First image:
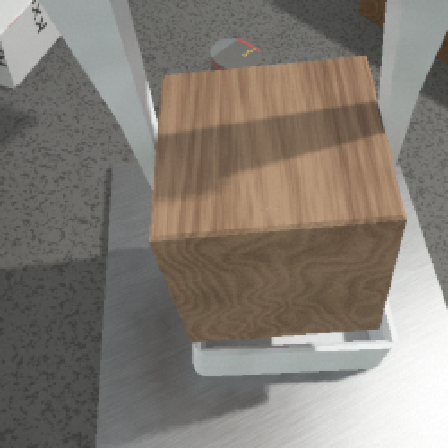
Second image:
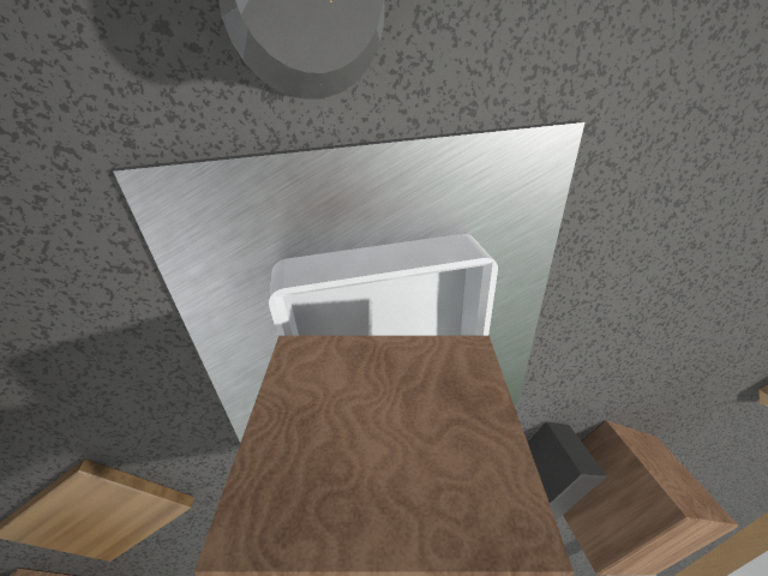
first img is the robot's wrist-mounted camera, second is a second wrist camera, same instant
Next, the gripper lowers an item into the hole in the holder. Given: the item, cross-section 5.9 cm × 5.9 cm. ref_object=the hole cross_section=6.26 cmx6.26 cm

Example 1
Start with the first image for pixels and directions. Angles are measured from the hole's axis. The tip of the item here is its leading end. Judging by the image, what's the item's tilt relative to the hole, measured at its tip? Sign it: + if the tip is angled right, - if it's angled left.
11°
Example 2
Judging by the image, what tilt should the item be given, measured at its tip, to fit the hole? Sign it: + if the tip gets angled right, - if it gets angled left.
-11°
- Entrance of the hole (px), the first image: [286, 264]
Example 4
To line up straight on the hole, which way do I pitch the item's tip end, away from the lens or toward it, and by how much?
Toward the lens, 4°
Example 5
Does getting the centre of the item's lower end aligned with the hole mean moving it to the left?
No
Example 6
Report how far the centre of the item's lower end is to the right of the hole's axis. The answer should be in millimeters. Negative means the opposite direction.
-3.4
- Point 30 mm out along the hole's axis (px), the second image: [415, 433]
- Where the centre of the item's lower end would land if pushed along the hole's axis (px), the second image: [377, 373]
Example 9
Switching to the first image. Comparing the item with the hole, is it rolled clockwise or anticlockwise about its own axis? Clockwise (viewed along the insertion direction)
Clockwise
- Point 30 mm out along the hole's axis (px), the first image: [302, 213]
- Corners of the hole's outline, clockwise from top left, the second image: [282, 300], [486, 268], [470, 399], [316, 431]
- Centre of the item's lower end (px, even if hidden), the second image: [384, 401]
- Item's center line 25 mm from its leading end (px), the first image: [274, 214]
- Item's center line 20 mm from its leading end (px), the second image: [384, 459]
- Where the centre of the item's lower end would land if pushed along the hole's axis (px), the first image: [273, 278]
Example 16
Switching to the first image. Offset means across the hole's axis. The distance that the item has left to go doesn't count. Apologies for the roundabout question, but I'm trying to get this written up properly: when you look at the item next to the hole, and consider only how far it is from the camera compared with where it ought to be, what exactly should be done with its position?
Move it farther from the camera
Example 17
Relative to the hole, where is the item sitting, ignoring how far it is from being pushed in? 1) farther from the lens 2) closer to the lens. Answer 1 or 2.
2
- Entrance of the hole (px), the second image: [392, 358]
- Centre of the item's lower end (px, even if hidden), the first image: [278, 259]
